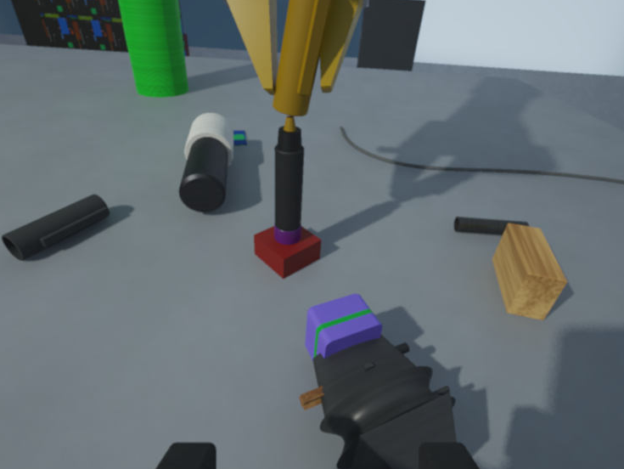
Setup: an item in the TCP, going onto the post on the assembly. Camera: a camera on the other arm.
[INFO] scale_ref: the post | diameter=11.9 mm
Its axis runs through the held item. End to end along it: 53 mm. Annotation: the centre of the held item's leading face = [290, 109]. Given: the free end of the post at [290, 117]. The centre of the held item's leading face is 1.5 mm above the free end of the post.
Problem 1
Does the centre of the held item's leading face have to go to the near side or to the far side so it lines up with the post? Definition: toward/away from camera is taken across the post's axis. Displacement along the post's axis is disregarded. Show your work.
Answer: Leading end at [290, 109], post at [290, 117]
Gap along the axis ≈ 1.5 mm
Pushed straight on, it lands at [289, 112]
Its miss has a component of 4.3 px to the far side
Scale that way ≈ 0.69 px/mm
Offset = 4.3 / 0.69 = 6.2 mm
=> near side
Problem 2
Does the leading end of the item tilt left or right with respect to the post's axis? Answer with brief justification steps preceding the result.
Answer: Leading end at [290, 109]
30 mm back along its center line: [303, 40]
If it were straight, that would be at [291, 38]
The difference has a component of 11.7 px right
At about 2.38 px/mm, that's 11.7 / 2.38 = 4.9 mm
Its tail end leans asin(4.9 / 30) = 9° that way, so its leading end points left
=> left
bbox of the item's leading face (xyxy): [272, 102, 307, 116]
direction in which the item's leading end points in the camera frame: [-0.23, 0.80, 0.56]
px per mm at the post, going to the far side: 0.7
